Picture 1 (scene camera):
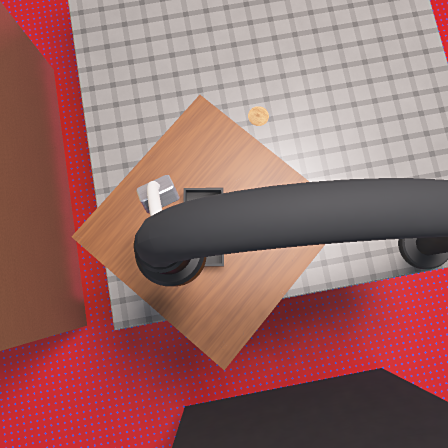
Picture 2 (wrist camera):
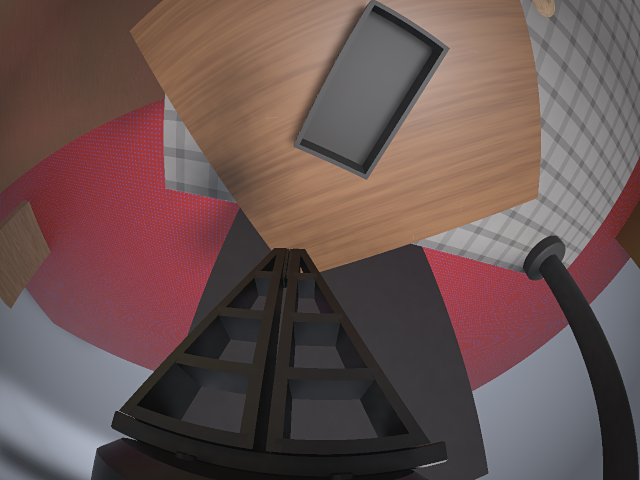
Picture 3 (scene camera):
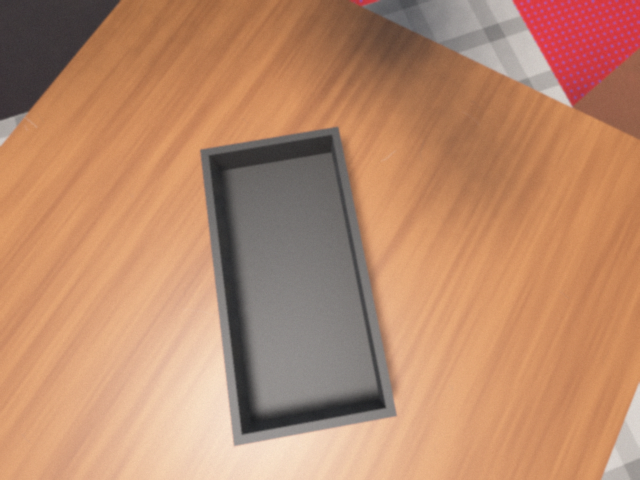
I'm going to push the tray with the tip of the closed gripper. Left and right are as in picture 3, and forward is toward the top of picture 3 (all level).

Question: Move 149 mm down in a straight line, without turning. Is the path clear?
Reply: No
